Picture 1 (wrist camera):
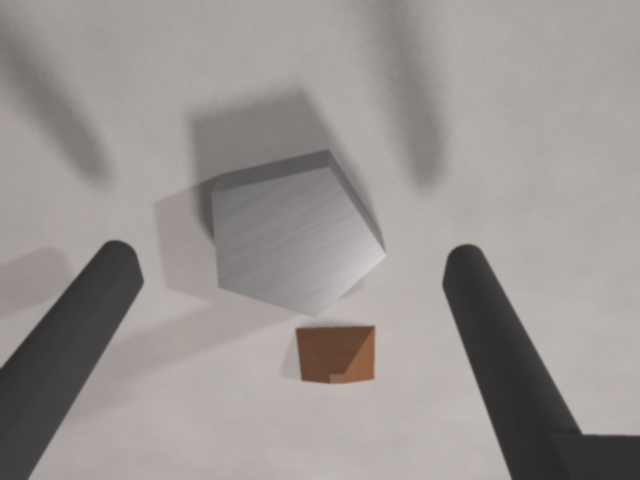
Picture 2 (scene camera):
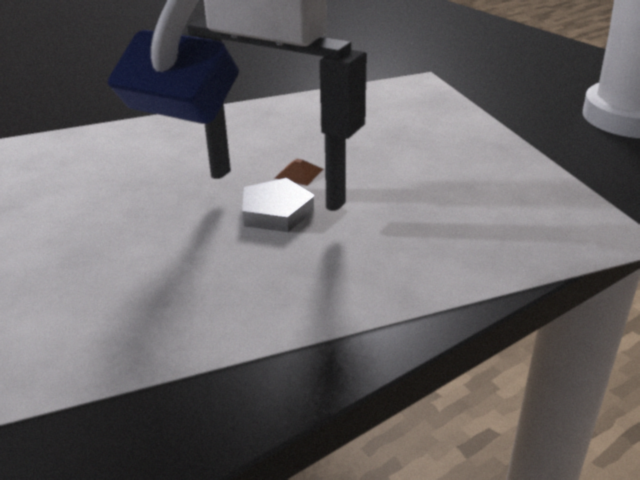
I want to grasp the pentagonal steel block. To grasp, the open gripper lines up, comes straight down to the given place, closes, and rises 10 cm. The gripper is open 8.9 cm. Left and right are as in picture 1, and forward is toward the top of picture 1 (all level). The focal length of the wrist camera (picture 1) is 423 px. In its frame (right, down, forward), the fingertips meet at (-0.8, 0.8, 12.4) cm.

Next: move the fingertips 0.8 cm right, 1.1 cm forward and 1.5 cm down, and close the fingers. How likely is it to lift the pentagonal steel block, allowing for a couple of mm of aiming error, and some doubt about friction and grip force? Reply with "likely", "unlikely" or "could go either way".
likely

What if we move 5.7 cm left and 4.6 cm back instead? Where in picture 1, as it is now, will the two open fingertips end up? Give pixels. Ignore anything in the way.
(11, 370) and (261, 374)

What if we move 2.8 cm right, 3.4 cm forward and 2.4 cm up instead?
(193, 203) and (638, 207)

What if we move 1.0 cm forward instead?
(132, 236) and (450, 240)
